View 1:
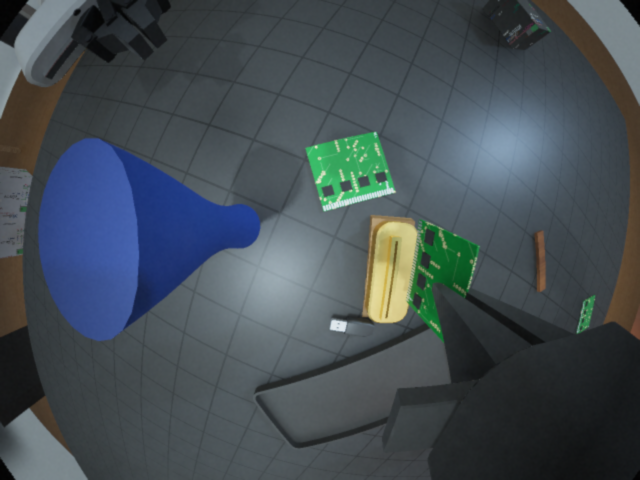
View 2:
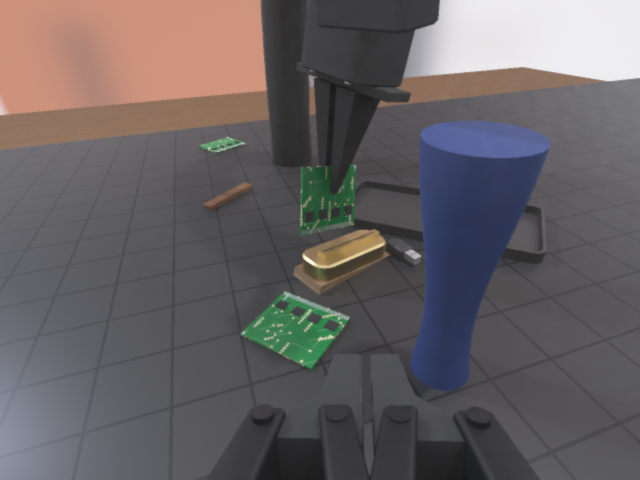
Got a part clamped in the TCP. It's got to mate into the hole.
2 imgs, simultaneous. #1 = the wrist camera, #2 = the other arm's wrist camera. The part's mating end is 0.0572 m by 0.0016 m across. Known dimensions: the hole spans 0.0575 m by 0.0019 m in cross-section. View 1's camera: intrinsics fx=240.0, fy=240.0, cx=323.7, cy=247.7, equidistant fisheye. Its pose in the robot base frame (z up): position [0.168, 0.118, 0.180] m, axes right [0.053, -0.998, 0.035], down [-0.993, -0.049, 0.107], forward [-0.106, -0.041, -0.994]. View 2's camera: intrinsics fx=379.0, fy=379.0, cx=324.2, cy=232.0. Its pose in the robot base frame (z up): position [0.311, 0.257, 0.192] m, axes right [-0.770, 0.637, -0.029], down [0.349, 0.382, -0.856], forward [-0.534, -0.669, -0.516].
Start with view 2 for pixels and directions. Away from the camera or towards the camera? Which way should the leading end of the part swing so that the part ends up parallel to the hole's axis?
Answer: Away

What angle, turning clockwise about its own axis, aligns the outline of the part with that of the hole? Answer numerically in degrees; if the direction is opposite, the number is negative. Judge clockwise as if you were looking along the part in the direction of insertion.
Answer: 3

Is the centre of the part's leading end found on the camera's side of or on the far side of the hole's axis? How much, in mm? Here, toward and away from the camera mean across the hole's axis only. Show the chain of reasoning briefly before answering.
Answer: View 2: leading end at (328, 229), hole at (350, 241)
View 1: leading end at (413, 262), hole at (391, 281)
Let g be the gap along the axis, d the offset away from view 2's camera, and s the offset to the right in view 2
s ≈ -18.7 mm
In view 2 it looks 7.3 mm out along the axis: 0.88 g + 0.48 d + 0.02 s = 7.3
In view 1 it looks 0.5 mm out along the axis: 0.44 g + 0.9 d = 0.5
Solving: g = 11.5 mm, d = -5.1 mm
Answer: Camera's side, 5.1 mm

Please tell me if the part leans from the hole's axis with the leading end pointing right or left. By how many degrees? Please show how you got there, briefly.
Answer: Leading end at (328, 229)
50 mm back along its center line: (330, 167)
If it were straight, that would be at (331, 170)
The difference has a component of 1.6 px left
At about 1.32 px/mm, that's 1.6 / 1.32 = 1.2 mm
Its back end leans asin(1.2 / 50) = 1° that way, so its leading end points right
Answer: Right, 1°
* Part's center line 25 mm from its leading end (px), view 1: (435, 279)
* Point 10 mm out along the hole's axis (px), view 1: (396, 286)
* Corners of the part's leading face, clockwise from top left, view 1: (418, 220), (420, 220), (407, 299), (405, 299)
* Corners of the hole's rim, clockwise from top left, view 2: (323, 250), (373, 231), (375, 232), (325, 251)
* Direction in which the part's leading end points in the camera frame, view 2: [-0.03, 0.97, 0.26]
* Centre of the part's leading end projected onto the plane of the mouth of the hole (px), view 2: (327, 242)
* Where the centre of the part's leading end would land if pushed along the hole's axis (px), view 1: (407, 258)
